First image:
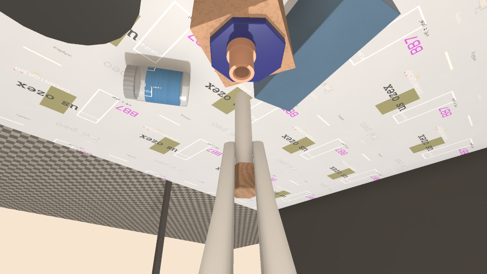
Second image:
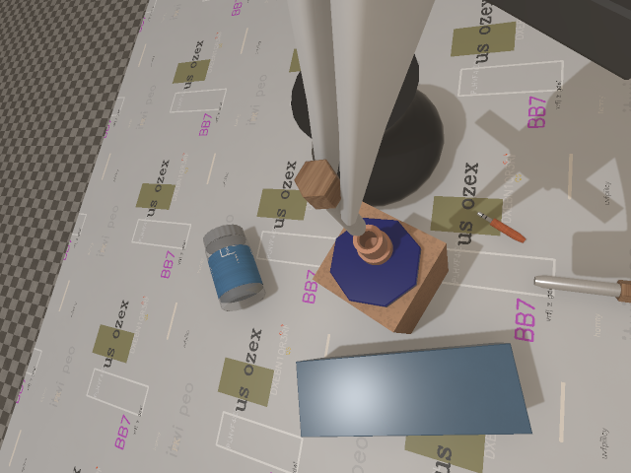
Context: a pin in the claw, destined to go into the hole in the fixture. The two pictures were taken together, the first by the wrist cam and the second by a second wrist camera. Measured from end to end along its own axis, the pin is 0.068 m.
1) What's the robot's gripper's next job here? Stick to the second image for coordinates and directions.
It's lined up and straight, so guide it straight in.
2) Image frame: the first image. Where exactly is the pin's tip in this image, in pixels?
[242, 95]
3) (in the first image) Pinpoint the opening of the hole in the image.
[241, 73]
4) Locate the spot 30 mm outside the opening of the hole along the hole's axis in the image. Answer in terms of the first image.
[242, 106]
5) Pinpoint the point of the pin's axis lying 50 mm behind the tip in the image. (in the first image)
[244, 162]
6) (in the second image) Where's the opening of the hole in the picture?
[367, 238]
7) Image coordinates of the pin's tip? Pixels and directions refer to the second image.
[359, 229]
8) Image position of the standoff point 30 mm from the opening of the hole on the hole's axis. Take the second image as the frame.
[354, 224]
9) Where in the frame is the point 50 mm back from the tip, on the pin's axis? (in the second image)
[329, 195]
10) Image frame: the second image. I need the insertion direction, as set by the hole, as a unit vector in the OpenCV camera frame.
[0.35, 0.26, 0.90]
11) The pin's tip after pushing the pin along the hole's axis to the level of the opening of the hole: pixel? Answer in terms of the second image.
[367, 239]
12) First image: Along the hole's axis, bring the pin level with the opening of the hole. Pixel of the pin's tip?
[241, 73]
